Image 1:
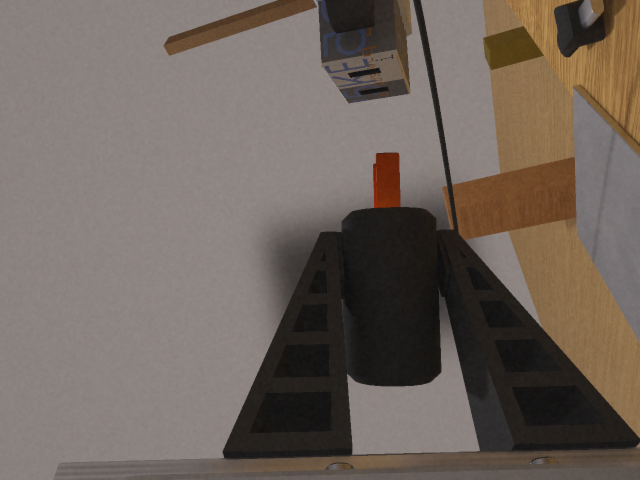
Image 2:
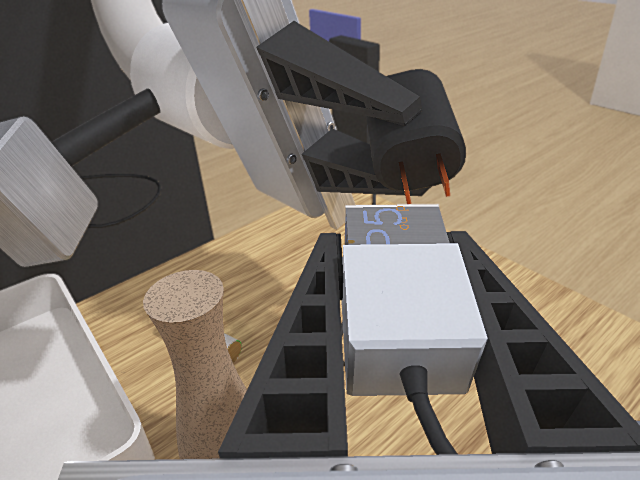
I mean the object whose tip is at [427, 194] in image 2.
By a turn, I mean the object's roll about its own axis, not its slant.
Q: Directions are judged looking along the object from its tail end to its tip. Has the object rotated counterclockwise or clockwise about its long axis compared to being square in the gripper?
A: counterclockwise

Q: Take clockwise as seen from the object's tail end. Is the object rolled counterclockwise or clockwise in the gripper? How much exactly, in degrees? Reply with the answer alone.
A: 3° counterclockwise

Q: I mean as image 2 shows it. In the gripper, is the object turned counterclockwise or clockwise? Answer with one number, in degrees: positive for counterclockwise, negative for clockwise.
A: -3
